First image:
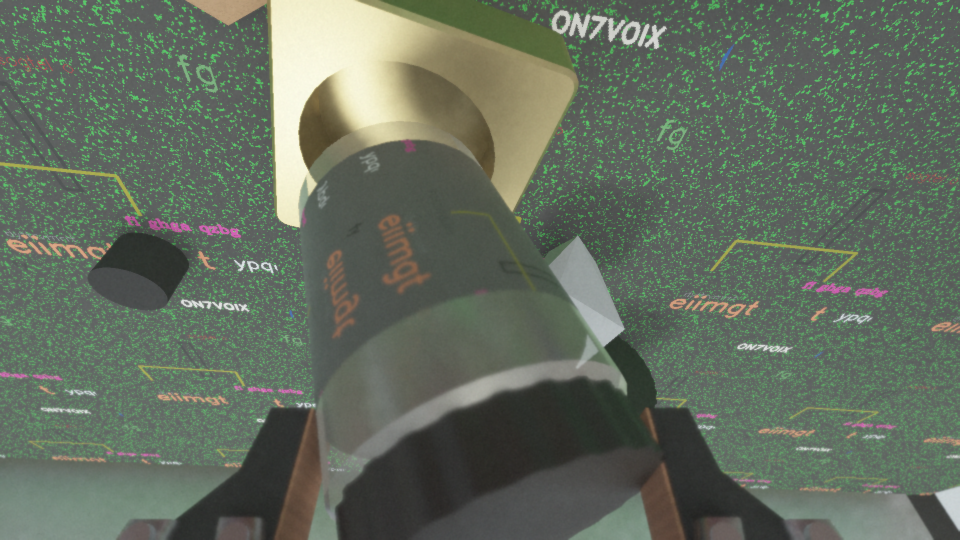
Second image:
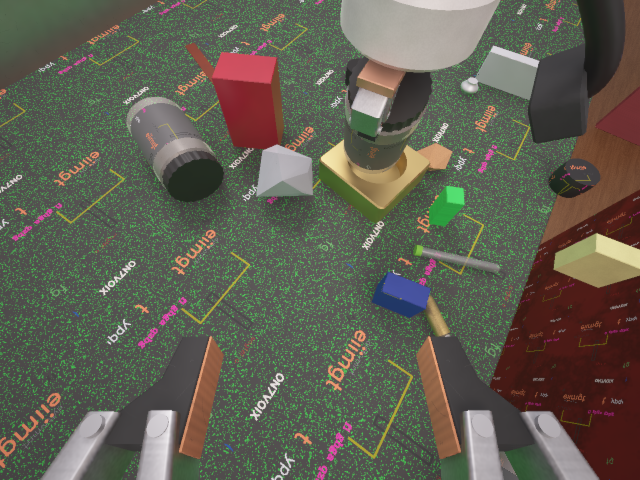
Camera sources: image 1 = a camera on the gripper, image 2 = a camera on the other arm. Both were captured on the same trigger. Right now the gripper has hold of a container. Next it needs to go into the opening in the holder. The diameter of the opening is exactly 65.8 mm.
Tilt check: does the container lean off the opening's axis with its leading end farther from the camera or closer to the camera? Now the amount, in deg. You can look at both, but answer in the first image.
9 degrees farther
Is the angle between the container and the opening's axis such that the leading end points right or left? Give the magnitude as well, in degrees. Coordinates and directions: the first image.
18 degrees left
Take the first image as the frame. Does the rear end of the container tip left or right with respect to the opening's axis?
Right
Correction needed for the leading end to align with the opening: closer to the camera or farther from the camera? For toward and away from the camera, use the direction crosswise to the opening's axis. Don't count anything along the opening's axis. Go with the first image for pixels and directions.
Closer
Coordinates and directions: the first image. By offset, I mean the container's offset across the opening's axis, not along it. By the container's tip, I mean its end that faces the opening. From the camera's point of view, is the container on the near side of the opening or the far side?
The far side.
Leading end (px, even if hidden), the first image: (396, 206)
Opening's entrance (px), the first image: (399, 159)
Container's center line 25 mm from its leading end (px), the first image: (414, 254)
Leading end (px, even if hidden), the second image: (372, 146)
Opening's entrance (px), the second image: (377, 158)
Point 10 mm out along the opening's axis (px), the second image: (379, 152)
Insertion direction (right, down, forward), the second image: [-0.04, 0.42, 0.90]
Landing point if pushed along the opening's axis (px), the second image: (369, 155)
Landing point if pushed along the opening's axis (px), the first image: (402, 179)
